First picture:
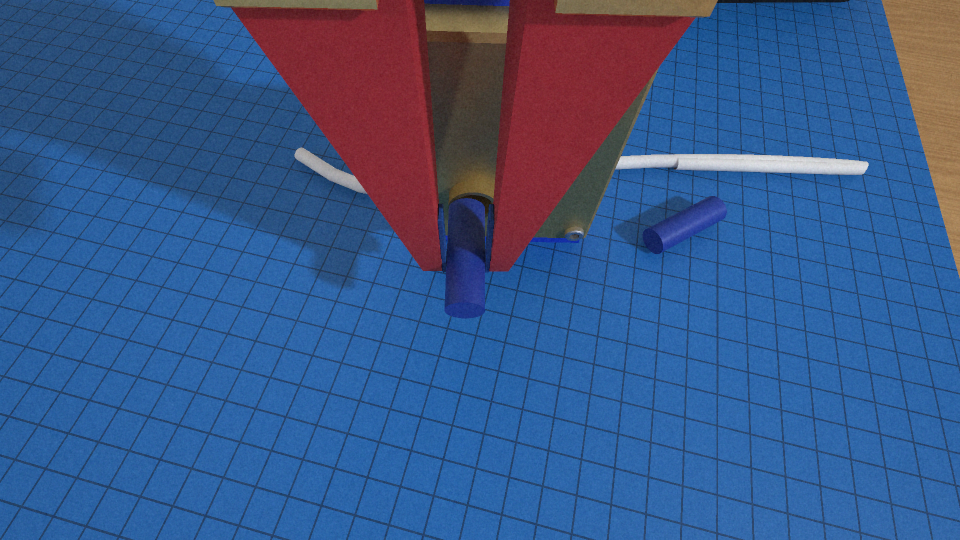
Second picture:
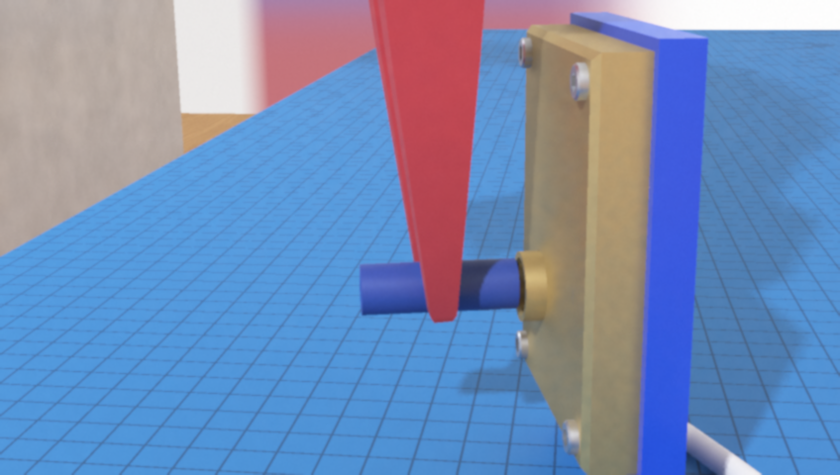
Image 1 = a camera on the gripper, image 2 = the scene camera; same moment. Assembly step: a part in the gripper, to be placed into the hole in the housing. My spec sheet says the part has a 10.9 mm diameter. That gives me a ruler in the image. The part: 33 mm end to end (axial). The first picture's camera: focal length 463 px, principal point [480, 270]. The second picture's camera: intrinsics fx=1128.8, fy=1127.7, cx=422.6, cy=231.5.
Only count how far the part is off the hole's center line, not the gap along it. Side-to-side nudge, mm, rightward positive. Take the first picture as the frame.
1.9 mm

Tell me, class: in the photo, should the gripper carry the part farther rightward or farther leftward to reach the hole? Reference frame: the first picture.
It should carry it farther rightward.

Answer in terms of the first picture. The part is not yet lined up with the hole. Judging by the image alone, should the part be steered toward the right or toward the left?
Toward the right
